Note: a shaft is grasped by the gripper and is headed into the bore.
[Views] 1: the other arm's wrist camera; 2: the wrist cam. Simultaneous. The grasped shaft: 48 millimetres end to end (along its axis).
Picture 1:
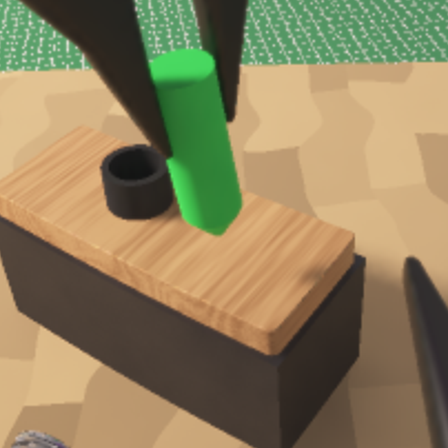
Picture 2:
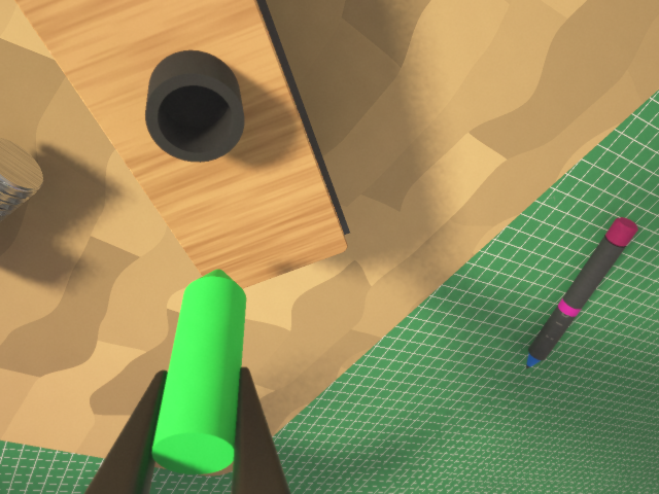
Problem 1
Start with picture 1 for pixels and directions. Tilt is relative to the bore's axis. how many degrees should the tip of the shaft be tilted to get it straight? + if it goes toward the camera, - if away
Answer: +4°
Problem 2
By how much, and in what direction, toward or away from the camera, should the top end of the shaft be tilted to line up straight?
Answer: 4° away from the camera
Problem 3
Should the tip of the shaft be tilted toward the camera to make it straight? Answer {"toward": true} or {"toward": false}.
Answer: {"toward": true}
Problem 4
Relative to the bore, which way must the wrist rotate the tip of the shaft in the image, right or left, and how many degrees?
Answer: Left, 7 degrees
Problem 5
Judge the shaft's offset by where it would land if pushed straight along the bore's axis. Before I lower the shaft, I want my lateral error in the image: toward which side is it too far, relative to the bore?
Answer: The right.
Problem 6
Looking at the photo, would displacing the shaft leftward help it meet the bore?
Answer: Yes
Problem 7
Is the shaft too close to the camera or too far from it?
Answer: Too close
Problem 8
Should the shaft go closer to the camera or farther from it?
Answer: Farther
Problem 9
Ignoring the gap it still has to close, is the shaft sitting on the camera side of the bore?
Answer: Yes
